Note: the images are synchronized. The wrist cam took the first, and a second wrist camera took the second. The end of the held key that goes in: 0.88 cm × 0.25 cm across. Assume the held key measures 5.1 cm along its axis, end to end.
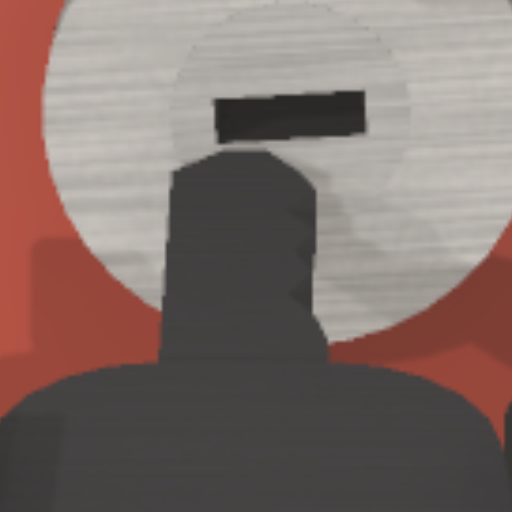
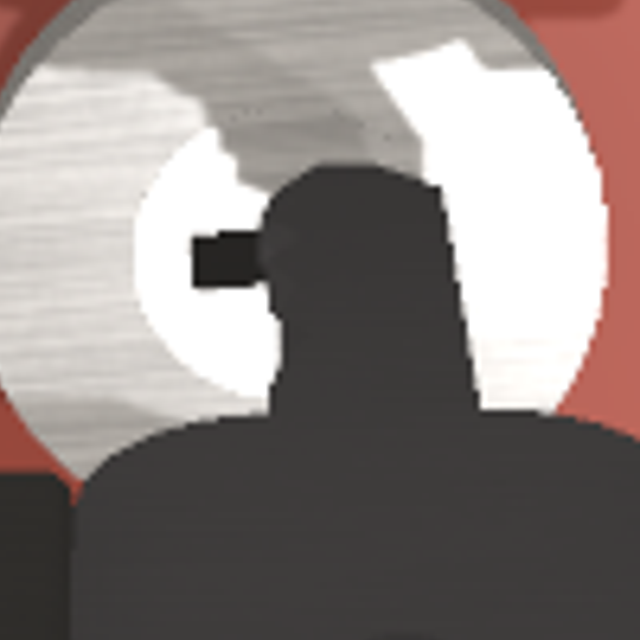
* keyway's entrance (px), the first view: (290, 116)
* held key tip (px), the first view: (244, 169)
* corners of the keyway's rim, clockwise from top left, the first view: (213, 99), (364, 89), (367, 134), (216, 143)
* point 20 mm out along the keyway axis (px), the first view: (293, 272)
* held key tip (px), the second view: (345, 187)
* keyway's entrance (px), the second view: (288, 254)
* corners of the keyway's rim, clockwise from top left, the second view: (188, 234), (382, 216), (387, 273), (193, 291)
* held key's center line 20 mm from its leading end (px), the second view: (368, 380)
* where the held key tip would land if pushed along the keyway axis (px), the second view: (345, 186)
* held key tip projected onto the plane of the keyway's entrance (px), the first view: (244, 167)

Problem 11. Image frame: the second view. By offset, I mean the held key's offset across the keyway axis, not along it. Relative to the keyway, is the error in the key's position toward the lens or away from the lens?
Toward the lens

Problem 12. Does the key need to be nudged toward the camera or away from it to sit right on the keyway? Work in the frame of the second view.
Away from it

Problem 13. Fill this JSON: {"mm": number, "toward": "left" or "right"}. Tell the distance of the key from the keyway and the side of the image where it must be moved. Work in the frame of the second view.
{"mm": 3, "toward": "left"}

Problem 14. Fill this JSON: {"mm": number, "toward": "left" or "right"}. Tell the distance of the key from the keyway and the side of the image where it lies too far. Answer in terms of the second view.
{"mm": 3, "toward": "right"}

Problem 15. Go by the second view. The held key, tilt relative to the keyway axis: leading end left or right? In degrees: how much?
1° right
